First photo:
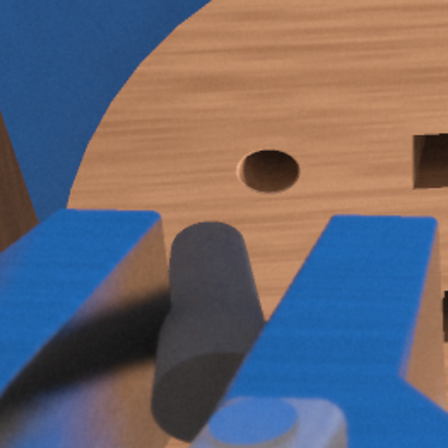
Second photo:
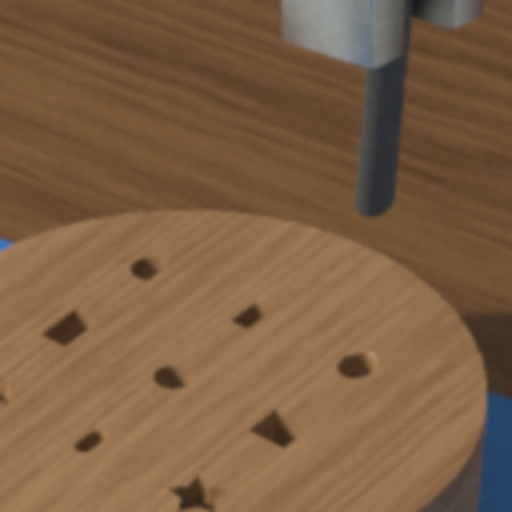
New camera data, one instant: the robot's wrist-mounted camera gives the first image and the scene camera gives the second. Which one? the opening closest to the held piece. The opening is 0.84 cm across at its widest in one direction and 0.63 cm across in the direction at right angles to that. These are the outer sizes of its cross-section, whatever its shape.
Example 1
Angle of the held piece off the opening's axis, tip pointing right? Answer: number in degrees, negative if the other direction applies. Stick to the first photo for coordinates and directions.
-13

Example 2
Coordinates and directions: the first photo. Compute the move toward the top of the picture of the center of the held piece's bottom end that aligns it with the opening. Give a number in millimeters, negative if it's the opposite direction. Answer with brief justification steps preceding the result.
Tip at [208, 247], opening at [268, 171]
Gap along the axis ≈ 37.6 mm
Pushed straight in, it lands at [266, 160]
Its miss has a component of 11.4 px toward the top of the picture
Scale that way ≈ 6.77 px/mm
Offset = 11.4 / 6.77 = 1.7 mm
Final answer: -1.7

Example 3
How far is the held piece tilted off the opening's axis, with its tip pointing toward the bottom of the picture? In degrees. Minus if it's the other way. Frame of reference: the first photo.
10
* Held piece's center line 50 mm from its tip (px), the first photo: [213, 334]
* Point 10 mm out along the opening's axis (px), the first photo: [255, 191]
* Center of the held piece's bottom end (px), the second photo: [375, 201]
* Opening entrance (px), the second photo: [357, 364]
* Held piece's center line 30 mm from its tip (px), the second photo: [384, 92]
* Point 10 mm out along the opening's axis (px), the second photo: [360, 321]
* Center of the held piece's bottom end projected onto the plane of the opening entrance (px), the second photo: [365, 367]

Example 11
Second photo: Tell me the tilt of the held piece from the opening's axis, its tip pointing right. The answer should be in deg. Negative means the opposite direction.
-1

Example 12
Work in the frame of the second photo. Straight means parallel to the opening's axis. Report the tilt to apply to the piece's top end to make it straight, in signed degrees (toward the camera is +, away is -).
-17°

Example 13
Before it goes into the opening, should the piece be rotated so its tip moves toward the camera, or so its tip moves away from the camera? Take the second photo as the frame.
It should be rotated so its tip moves toward the camera.
